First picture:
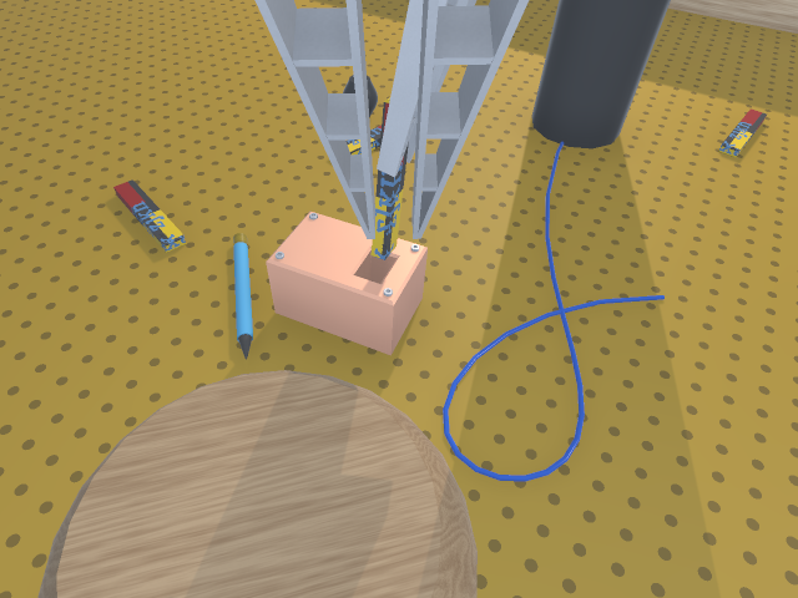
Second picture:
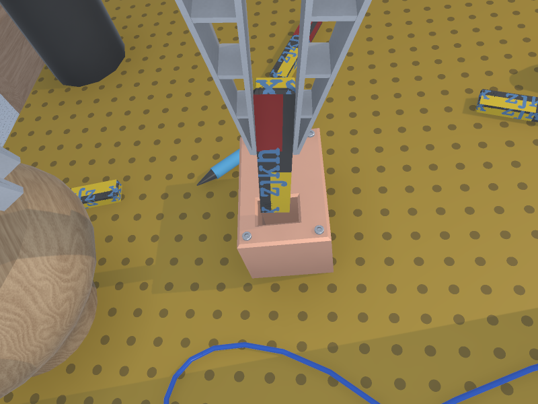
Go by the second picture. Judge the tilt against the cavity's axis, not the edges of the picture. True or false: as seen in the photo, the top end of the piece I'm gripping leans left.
False
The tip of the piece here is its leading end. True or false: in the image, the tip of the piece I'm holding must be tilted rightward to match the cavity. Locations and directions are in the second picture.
True
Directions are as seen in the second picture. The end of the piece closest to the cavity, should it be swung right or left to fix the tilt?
It should be swung right.
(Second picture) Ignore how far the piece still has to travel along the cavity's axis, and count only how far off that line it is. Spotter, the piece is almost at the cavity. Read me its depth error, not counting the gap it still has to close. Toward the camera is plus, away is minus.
+4.4 mm
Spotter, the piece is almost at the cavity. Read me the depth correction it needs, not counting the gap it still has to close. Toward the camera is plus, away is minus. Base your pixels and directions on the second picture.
-4.4 mm
